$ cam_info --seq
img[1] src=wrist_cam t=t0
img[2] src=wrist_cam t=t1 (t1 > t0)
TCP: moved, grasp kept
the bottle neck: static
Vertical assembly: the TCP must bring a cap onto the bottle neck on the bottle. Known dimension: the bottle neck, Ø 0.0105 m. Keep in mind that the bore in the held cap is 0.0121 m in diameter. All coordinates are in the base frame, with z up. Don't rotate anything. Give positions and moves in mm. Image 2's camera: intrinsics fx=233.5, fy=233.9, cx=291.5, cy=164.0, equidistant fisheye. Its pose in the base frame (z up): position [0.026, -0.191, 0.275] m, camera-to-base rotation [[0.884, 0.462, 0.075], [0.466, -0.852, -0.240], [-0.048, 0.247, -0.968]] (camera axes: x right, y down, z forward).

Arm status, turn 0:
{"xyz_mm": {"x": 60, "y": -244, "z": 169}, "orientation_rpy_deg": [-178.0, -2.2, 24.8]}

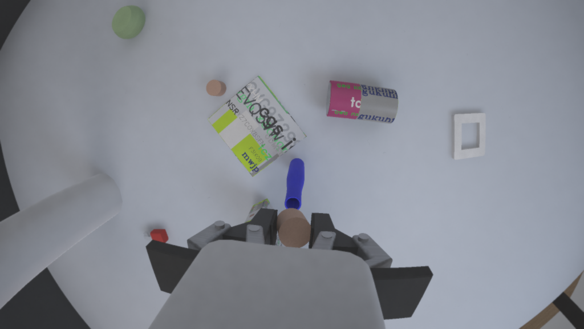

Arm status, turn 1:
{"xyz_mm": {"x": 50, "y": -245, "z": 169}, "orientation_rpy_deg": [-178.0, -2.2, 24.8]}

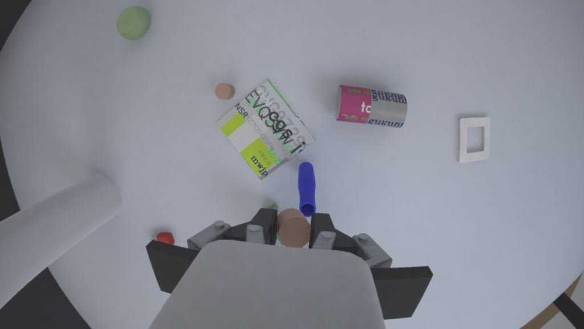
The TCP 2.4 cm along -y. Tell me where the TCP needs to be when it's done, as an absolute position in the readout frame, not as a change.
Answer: {"x": 50, "y": -269, "z": 169}

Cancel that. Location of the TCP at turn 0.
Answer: {"x": 60, "y": -244, "z": 169}
